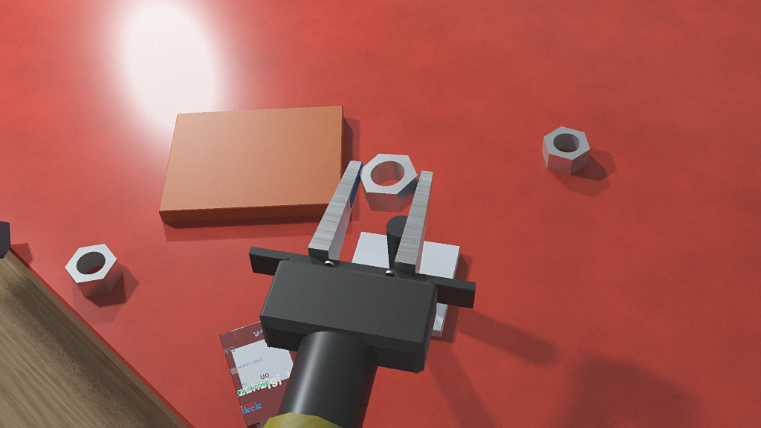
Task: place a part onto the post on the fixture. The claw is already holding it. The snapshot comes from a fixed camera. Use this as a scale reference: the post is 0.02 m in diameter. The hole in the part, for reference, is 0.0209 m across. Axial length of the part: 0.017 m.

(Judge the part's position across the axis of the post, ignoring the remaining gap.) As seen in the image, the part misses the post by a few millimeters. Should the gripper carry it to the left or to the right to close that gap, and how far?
To the right, 4.6 mm
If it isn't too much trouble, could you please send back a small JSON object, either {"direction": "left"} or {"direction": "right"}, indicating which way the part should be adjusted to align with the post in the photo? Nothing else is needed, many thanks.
{"direction": "right"}
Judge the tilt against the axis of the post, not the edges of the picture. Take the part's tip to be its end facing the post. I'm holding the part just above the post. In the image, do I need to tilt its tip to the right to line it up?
No
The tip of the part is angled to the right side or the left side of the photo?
It is angled to the right side.
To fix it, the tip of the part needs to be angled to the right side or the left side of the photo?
It needs to be angled to the left side.
